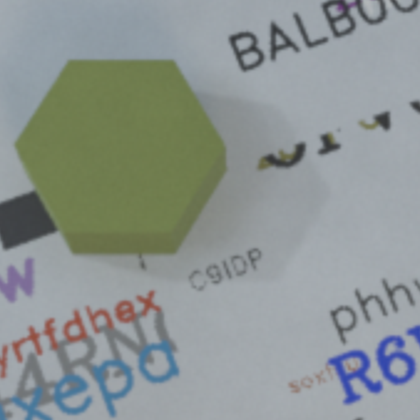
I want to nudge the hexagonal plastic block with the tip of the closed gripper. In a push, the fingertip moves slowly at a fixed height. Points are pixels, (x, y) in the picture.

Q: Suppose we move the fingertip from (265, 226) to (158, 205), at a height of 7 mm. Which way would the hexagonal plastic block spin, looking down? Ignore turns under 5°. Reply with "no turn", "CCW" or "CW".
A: CW
